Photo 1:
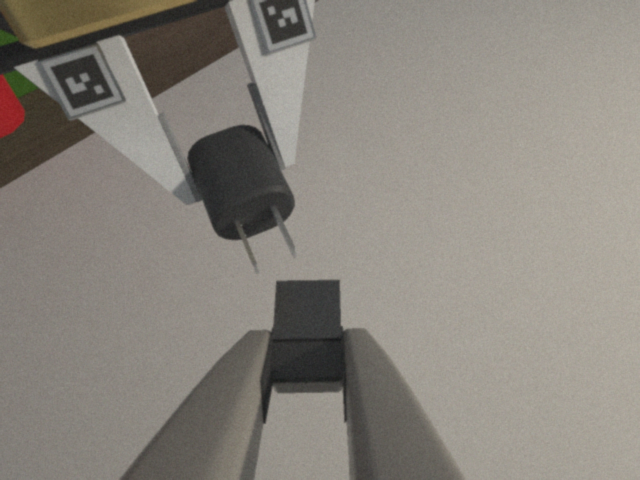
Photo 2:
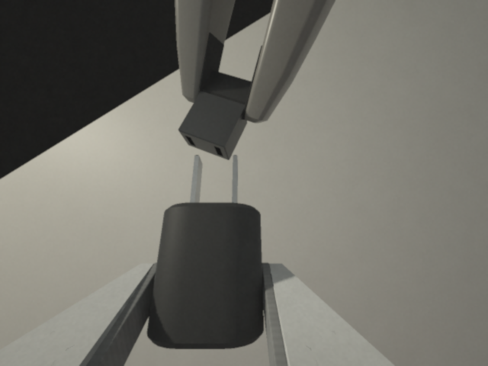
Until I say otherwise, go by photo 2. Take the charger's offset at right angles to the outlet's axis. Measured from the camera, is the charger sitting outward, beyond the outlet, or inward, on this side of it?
Inward
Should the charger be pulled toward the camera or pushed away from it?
pushed
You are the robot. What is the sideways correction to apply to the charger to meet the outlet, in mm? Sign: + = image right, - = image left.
-6 mm
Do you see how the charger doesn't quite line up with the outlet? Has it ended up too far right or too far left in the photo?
It's ended up too far right.
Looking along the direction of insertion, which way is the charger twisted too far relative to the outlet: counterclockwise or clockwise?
clockwise
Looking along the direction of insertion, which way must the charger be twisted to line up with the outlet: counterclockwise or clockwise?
counterclockwise
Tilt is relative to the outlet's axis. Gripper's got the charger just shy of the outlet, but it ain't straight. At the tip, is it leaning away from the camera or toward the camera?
Away
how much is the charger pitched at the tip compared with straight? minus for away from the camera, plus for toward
-13°
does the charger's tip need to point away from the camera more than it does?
no
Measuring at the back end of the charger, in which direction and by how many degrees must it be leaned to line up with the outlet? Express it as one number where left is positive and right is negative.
+20°
